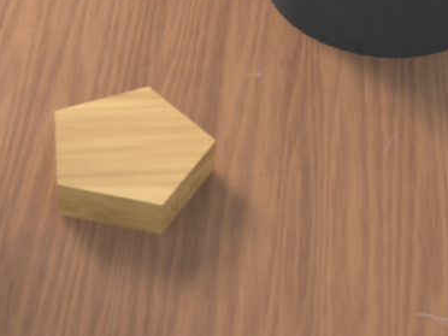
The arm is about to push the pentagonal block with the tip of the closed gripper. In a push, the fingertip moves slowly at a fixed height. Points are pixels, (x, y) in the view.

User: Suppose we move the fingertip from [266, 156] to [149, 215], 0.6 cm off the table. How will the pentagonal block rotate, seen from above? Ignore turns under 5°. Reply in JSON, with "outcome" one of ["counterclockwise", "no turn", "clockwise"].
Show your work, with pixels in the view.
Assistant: In the view, it goes mostly left.
The center of mass is at [127, 158].
The push's line passes below the center of mass.
Pushing left, below the center of mass, turns it clockwise.
Answer: {"outcome": "clockwise"}
